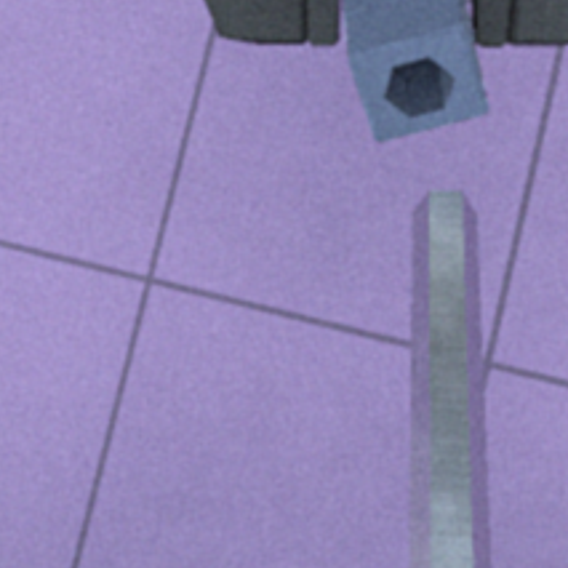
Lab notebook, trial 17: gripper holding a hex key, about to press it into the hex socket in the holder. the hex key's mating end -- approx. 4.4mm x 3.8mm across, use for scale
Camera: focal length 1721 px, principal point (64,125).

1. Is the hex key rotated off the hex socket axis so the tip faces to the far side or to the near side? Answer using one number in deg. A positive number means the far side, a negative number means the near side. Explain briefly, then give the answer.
If it were straight, the hex key would be seen about 35° from end-on
It's seen about 38° from end-on
Its tail end leans 38 - 35 = 3° to the far side, so its tip points to the near side
Final answer: -3

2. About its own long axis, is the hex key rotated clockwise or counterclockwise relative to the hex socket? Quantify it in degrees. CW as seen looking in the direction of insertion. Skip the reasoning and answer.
Clockwise, 16°

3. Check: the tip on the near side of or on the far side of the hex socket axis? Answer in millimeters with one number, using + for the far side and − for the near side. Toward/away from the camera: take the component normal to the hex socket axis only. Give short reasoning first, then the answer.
Tip at (444,210), hex socket at (419,87)
Gap along the axis ≈ 7.8 mm
Pushed straight in, it lands at (434,149)
Its miss has a component of 62.9 px to the far side
Scale that way ≈ 11.82 px/mm
Offset = 62.9 / 11.82 = 5.3 mm
Final answer: 5.3

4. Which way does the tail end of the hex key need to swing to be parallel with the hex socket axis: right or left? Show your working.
Tip at (444,210)
20 mm back along its center line: (447,416)
If it were straight, that would be at (475,403)
The difference has a component of 29.4 px left
At about 17.28 px/mm, that's 29.4 / 17.28 = 1.7 mm
Its tail end leans asin(1.7 / 20) = 5° that way, so its tip points right
Final answer: Right
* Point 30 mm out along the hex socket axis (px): (461,358)
